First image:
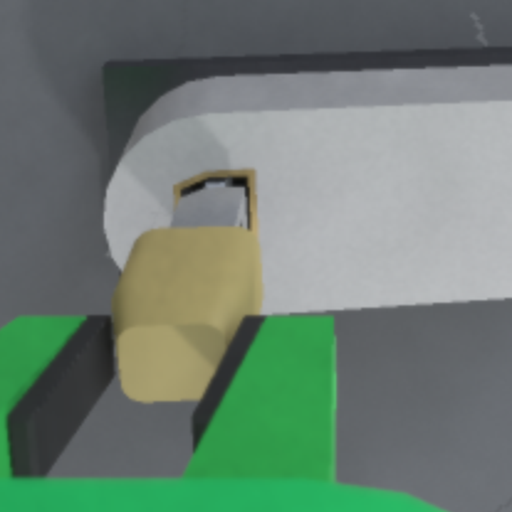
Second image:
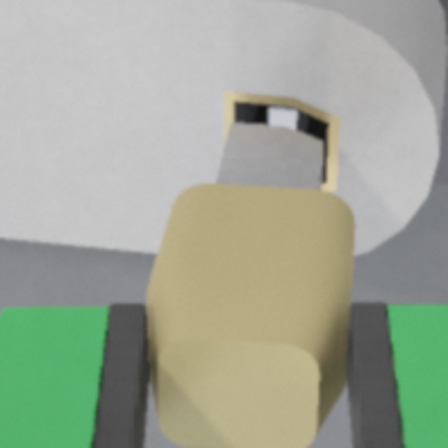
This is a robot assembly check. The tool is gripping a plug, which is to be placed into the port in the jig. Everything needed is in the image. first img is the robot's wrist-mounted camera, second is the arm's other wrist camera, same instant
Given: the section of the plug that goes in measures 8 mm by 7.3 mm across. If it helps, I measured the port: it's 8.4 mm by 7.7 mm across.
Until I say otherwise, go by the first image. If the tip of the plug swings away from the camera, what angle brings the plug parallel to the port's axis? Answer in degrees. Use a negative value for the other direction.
7

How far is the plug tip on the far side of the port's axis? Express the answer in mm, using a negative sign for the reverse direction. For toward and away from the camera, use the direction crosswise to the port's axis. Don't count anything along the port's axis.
-0.2

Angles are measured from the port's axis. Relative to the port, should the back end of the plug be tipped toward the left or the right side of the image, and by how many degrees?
Toward the right side, 2 degrees

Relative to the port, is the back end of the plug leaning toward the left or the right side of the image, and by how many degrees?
Toward the left side, 2 degrees
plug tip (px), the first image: (214, 218)
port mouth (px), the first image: (216, 211)
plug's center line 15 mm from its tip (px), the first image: (195, 285)
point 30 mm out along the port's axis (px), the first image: (193, 326)
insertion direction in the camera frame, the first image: [-0.16, -0.24, 0.96]
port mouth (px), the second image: (280, 148)
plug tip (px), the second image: (276, 169)
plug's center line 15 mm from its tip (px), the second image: (258, 271)
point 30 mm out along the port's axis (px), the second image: (211, 410)
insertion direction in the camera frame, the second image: [0.12, -0.50, 0.86]
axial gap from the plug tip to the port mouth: 2.7 mm
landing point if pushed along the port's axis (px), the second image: (280, 150)
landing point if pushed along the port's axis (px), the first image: (216, 209)
